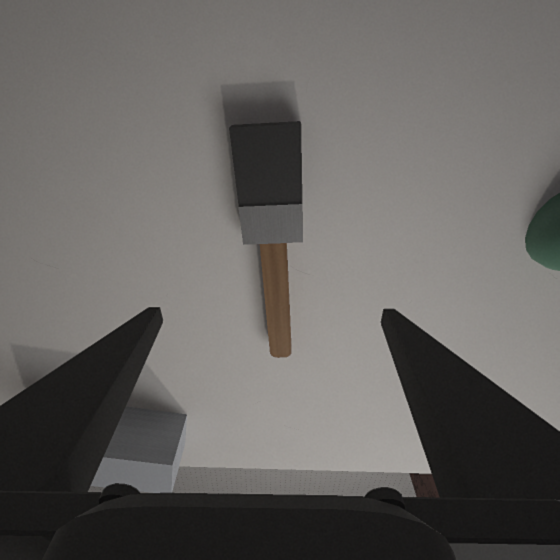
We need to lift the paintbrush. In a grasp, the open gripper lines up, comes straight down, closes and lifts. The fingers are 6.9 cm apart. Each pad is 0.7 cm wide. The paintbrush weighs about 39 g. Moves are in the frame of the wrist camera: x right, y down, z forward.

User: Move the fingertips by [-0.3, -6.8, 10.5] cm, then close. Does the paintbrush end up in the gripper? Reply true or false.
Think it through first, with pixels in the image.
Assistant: Open fingertips: [215, 189] and [324, 189]
Their height above the table: 0.4 cm
Way in: clear.
The fingers overlap it by 0.8 cm from their tips.
Width at the pads: 3.9 cm
Once gripped, the pads press on it head-on.
Weight: about 39 g
Center of mass: [273, 241], 3.5 cm horizontally from the middle of where it's gripped
The pads can hold that.
Answer: true

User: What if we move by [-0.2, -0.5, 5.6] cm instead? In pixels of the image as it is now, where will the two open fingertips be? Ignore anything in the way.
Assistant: [198, 291] and [341, 292]

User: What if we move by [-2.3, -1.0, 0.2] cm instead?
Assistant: [92, 282] and [308, 283]
